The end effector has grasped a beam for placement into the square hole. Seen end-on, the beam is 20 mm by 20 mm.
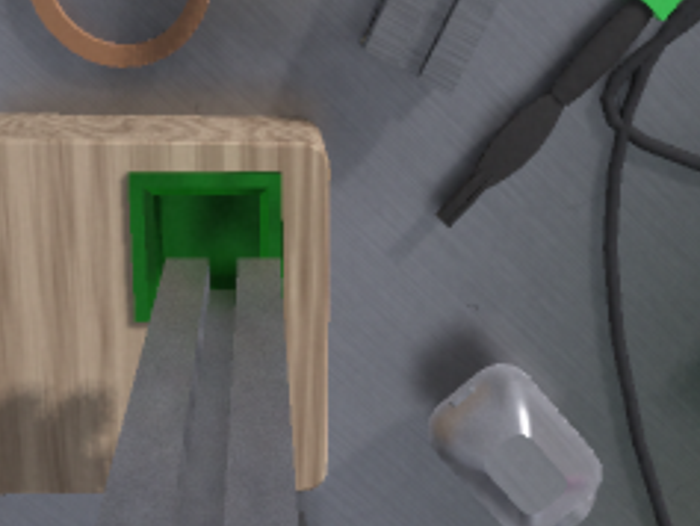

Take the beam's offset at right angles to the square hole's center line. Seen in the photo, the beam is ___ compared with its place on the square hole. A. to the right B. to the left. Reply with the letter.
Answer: A
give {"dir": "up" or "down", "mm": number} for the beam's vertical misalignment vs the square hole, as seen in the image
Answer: {"dir": "down", "mm": 5}
